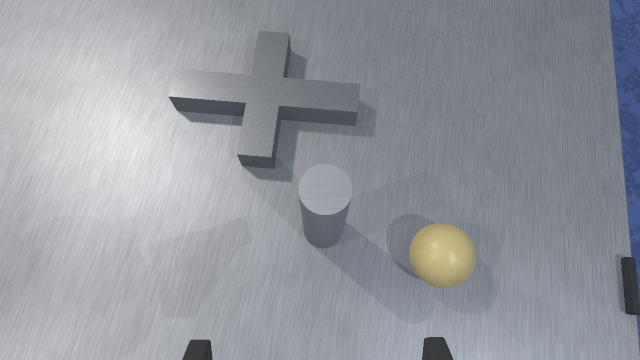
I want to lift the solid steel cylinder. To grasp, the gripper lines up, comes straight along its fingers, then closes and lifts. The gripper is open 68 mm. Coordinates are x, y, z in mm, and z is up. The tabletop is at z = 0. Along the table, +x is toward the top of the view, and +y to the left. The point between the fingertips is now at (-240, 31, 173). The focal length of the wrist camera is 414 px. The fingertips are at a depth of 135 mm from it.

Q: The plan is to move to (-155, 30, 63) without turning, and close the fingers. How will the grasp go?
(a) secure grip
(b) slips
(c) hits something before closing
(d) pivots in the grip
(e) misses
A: a

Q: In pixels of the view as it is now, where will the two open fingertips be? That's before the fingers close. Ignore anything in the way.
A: (266, 205) and (372, 205)

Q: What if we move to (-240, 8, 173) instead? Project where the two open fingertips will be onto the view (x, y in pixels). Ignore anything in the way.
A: (284, 357) and (493, 355)

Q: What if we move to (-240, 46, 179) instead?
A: (160, 358) and (380, 356)

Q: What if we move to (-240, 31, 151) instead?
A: (226, 354) and (408, 352)

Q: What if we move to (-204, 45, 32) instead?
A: (247, 289) and (348, 288)

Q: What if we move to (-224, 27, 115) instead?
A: (255, 315) and (399, 313)

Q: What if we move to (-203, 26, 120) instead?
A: (256, 268) and (399, 267)

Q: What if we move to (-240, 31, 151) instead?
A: (226, 355) and (408, 353)
